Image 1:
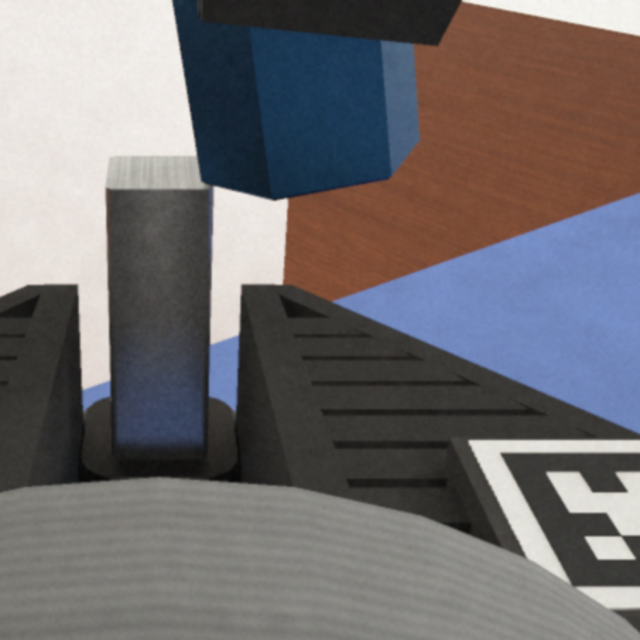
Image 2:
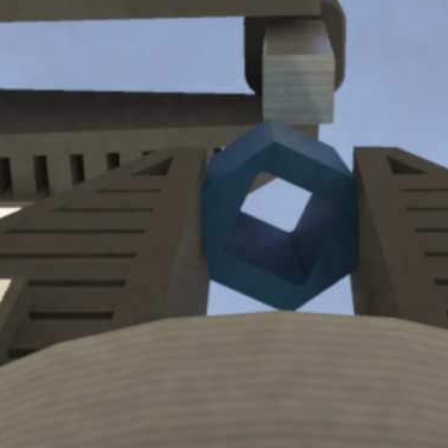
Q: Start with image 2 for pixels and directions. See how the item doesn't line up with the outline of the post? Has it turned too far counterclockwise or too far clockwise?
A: clockwise
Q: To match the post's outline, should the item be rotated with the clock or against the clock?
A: against
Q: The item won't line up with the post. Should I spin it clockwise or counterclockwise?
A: Spin it 26° counterclockwise.
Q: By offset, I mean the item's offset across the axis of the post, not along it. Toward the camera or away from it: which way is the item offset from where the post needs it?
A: Away
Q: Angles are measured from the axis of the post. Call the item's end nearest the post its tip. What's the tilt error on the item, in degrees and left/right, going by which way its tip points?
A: 2° left
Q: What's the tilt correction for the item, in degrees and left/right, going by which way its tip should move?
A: 2° right
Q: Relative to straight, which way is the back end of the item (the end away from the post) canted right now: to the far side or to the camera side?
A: Camera side
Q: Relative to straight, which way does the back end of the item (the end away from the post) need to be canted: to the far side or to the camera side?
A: Far side
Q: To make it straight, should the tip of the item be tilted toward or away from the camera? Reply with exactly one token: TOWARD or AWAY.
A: TOWARD
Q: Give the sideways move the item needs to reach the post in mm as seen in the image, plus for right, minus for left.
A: +4 mm
